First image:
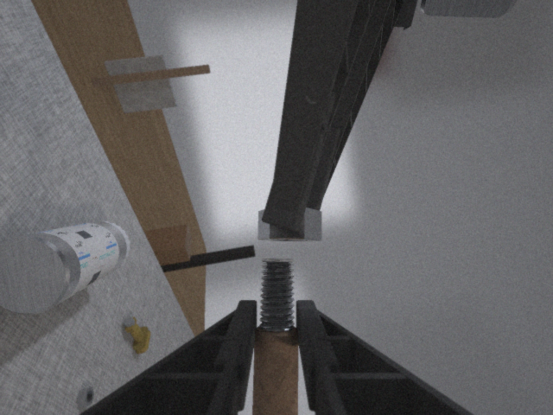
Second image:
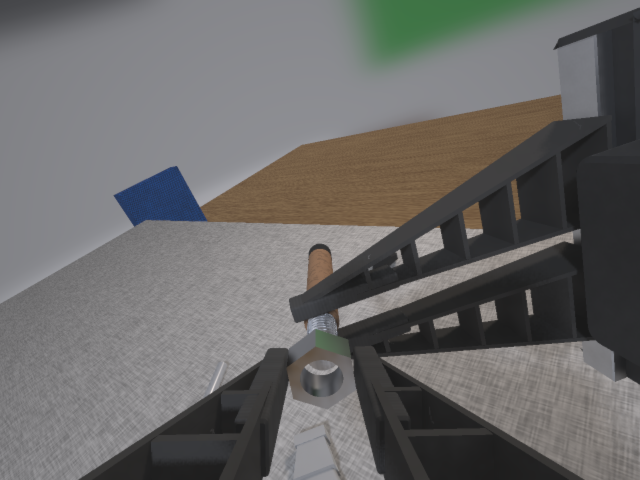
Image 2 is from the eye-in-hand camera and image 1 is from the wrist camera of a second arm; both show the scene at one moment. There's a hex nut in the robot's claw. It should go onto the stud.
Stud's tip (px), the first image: (277, 258)
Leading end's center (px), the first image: (289, 240)
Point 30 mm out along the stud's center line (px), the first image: (279, 157)
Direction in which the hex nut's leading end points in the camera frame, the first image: [-0.02, 0.99, -0.15]
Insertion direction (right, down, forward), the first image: [-0.02, 0.99, -0.15]
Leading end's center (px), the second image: (321, 358)
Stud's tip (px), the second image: (322, 356)
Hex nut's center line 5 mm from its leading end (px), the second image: (321, 369)
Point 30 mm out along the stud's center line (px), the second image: (325, 445)
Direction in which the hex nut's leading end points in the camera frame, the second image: [-0.01, -0.27, 0.96]
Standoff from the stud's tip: 5.2 mm
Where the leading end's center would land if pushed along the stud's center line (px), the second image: (321, 347)
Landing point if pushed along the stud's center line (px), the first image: (289, 258)
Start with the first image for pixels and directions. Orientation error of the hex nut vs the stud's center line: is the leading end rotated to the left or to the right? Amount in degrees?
0.0°
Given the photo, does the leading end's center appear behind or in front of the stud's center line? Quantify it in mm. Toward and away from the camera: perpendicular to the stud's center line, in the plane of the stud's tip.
0.3 mm in front
